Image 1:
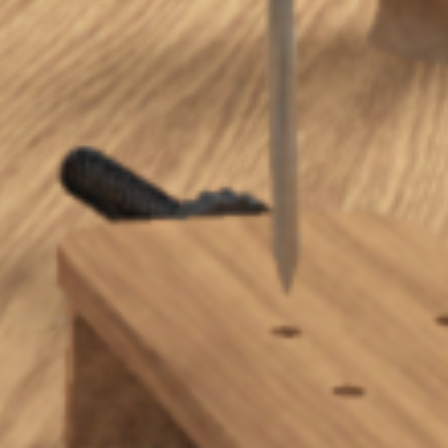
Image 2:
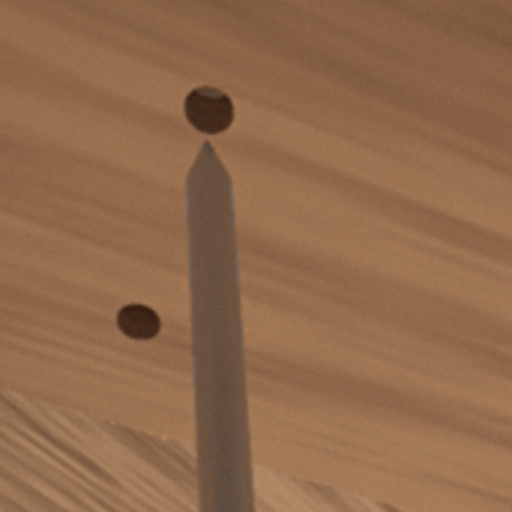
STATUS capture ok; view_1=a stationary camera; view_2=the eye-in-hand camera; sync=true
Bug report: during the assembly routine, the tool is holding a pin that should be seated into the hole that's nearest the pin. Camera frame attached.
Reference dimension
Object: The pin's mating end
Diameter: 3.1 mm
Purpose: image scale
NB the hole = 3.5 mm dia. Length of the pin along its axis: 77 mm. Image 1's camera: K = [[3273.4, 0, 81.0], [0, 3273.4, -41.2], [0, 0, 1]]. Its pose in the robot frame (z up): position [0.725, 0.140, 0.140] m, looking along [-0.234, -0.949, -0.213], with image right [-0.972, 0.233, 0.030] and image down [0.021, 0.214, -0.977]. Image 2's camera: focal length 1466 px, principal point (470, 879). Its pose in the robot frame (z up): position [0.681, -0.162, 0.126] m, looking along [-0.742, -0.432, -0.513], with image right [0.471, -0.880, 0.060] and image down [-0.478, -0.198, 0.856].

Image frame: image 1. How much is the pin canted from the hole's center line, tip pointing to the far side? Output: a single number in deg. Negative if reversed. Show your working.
If it were straight, the pin would be seen about 72° from end-on
It's seen about 74° from end-on
Its back end leans 74 - 72 = 2° to the far side, so its tip points to the near side
So: -2
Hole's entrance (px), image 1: (286, 331)
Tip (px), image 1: (286, 295)
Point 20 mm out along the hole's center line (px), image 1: (294, 152)
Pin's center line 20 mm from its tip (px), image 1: (283, 113)
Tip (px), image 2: (206, 144)
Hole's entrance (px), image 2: (209, 110)
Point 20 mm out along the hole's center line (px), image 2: (198, 298)
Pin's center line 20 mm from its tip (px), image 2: (217, 332)
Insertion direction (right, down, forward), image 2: [-0.06, -0.86, 0.51]
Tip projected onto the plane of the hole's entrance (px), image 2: (208, 108)
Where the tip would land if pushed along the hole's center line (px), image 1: (285, 332)
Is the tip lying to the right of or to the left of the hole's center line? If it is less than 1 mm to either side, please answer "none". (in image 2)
none
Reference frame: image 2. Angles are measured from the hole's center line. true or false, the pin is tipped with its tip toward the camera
false
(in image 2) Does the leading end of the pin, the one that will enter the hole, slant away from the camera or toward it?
away
